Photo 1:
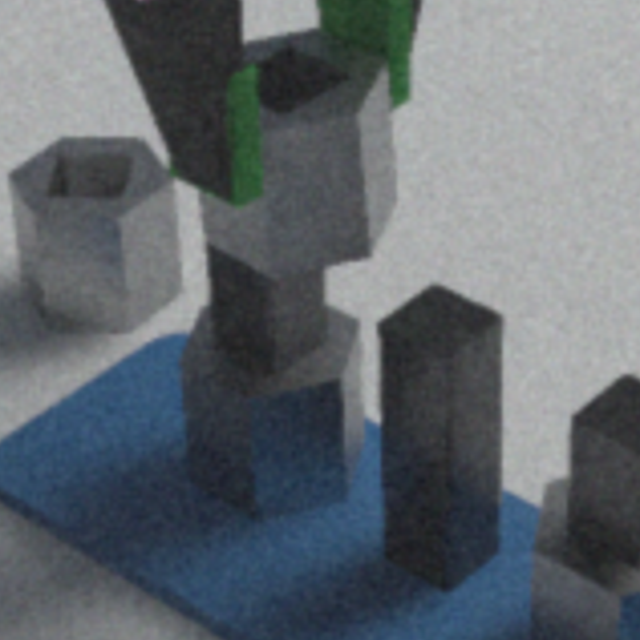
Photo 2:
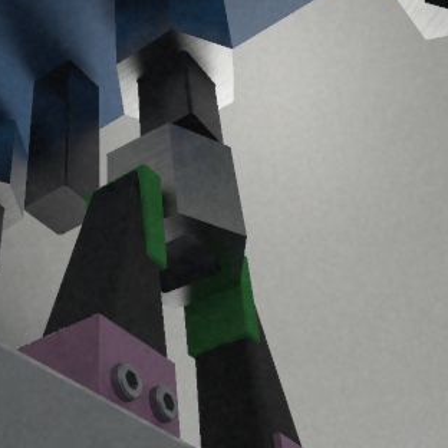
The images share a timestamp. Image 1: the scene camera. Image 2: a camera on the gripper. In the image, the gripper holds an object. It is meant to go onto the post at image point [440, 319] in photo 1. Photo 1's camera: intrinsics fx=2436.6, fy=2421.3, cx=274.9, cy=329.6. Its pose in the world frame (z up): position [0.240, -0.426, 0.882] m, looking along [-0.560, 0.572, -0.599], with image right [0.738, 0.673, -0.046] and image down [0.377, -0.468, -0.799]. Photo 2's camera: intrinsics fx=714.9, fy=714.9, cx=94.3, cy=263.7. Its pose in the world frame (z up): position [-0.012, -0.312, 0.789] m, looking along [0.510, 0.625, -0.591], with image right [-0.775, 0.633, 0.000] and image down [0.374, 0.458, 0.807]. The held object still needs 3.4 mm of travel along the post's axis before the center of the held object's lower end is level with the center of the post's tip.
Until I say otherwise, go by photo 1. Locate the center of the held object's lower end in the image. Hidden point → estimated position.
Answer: (302, 222)

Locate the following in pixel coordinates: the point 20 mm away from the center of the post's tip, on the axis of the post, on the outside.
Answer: (439, 198)

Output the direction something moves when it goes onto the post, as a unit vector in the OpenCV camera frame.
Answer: [0.05, 0.80, 0.60]

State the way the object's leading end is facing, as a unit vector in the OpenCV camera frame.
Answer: [0.10, 0.79, 0.60]

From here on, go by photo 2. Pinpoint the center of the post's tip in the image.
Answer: (62, 211)

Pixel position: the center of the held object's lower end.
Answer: (167, 175)

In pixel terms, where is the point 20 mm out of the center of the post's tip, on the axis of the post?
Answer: (59, 284)

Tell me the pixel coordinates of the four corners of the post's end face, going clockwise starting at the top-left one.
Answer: (22, 208), (64, 184), (101, 214), (59, 236)

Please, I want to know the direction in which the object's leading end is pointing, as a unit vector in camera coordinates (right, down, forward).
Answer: [0.00, -0.78, 0.63]

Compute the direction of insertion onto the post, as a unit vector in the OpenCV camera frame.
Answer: [0.00, -0.81, 0.59]

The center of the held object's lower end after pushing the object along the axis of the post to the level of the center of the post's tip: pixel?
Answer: (166, 163)

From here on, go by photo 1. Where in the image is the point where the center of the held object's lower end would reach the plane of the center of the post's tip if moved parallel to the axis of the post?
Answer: (303, 241)

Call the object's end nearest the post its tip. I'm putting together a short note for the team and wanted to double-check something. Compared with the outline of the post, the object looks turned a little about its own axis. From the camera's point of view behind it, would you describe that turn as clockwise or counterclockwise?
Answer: Clockwise

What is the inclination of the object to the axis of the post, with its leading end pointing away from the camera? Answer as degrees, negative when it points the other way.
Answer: 0

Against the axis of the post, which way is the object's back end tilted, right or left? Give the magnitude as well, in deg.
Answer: left, 3°

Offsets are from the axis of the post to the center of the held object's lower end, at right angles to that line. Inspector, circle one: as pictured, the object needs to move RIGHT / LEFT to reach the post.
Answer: Right

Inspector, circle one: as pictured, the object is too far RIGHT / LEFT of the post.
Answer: Left

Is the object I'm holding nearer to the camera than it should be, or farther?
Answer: It's farther than it should be.

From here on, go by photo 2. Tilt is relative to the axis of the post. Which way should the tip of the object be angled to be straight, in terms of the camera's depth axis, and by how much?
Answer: Toward the camera, 3°

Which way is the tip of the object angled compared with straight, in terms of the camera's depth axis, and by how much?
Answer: Away from the camera, 3°
